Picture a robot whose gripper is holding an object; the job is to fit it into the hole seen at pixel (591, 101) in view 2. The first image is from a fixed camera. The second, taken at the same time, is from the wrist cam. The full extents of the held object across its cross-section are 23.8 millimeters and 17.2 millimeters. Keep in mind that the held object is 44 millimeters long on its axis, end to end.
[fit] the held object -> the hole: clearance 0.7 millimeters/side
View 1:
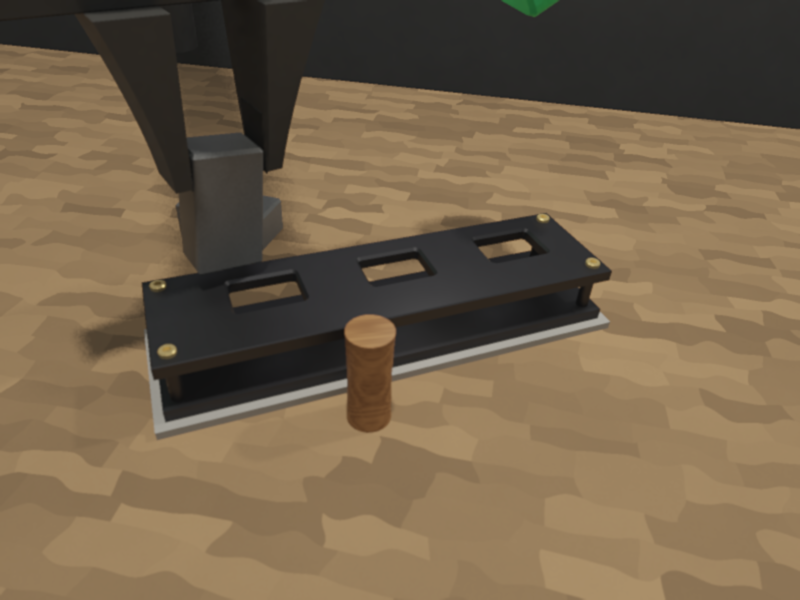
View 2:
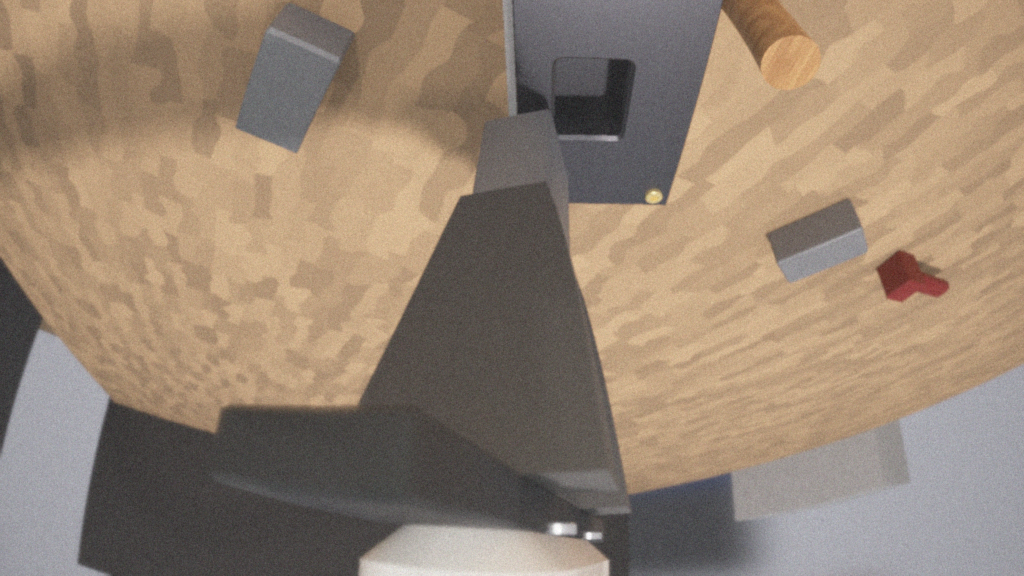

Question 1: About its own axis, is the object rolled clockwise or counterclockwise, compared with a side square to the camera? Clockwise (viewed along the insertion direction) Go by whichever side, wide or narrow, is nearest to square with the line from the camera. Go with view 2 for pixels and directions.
Counterclockwise
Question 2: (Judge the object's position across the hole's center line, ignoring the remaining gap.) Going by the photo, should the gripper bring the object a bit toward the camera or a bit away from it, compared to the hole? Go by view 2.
A bit toward the camera, 10.5 mm.
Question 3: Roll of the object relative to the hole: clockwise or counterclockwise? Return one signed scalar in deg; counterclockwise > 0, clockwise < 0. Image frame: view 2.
13
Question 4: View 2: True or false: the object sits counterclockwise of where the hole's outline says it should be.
True.
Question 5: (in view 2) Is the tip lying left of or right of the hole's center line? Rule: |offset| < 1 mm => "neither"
Left
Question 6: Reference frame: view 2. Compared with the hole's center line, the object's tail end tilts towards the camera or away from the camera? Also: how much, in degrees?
6 degrees towards
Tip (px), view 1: (223, 258)
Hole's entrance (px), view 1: (266, 290)
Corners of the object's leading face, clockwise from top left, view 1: (186, 255), (242, 244), (259, 262), (201, 275)
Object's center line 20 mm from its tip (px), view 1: (221, 209)
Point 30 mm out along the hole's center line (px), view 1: (258, 217)
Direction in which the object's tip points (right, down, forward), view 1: [-0.13, 0.83, 0.55]
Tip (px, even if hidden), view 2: (528, 149)
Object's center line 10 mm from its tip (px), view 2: (526, 172)
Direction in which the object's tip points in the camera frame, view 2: [0.06, -0.80, 0.60]
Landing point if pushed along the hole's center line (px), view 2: (528, 135)
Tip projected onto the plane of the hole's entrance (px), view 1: (225, 271)
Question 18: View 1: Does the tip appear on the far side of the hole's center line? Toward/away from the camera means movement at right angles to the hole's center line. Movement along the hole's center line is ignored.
Yes
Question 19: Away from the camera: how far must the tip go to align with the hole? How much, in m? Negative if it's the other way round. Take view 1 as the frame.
-0.0150
